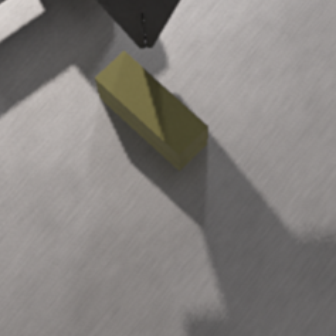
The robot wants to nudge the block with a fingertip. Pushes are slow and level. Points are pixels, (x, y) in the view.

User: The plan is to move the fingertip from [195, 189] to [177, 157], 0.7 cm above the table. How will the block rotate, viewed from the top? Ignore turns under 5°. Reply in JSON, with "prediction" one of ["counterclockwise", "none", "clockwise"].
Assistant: {"prediction": "none"}
